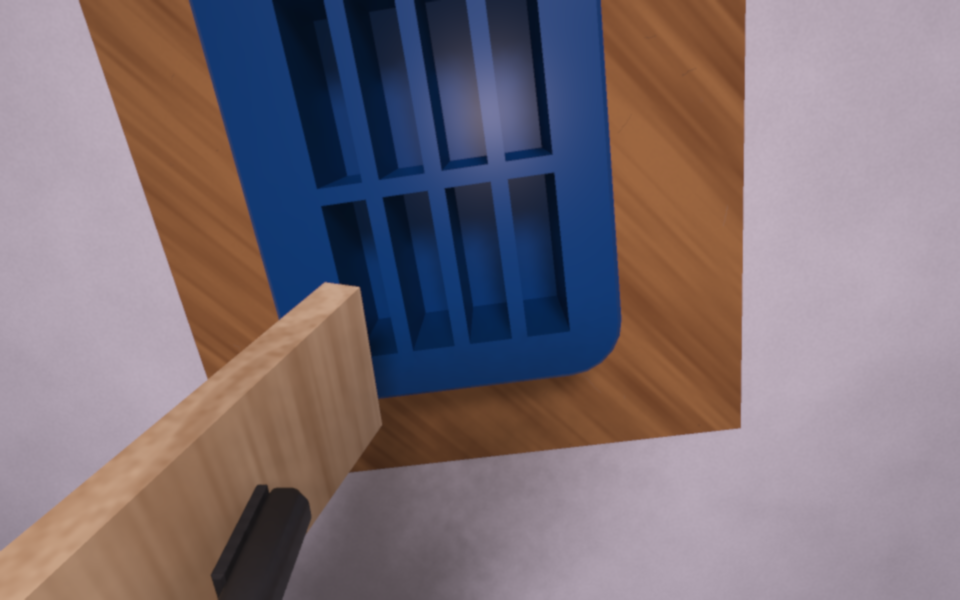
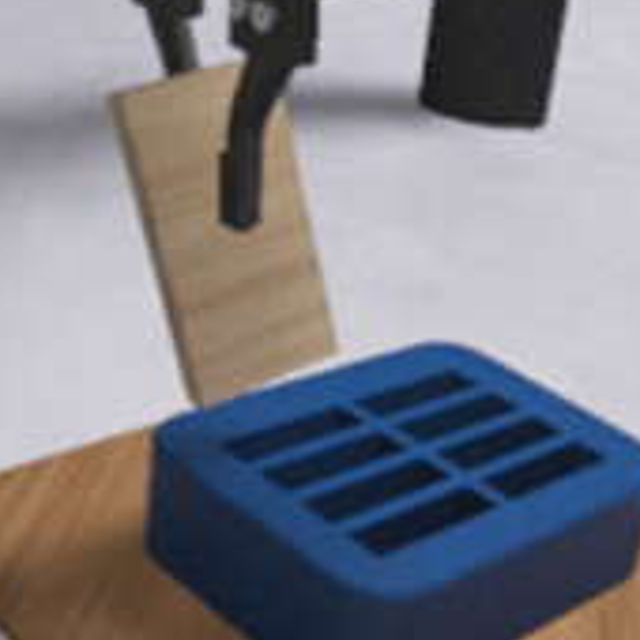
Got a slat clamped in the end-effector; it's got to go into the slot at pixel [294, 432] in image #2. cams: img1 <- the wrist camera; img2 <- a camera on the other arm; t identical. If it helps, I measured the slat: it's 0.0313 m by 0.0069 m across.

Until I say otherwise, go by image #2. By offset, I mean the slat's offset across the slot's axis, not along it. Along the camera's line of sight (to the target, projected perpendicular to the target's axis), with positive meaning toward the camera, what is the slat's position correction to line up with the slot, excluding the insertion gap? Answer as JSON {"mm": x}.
{"mm": -7.2}
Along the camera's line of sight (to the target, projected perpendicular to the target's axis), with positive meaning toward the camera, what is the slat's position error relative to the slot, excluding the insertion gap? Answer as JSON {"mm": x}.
{"mm": 7.2}
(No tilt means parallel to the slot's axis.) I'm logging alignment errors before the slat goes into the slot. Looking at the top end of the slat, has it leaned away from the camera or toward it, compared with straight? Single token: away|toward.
away
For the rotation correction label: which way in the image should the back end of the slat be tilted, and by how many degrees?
Right, 19°
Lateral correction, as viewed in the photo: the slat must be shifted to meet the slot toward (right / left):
Right
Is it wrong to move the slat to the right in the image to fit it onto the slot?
No
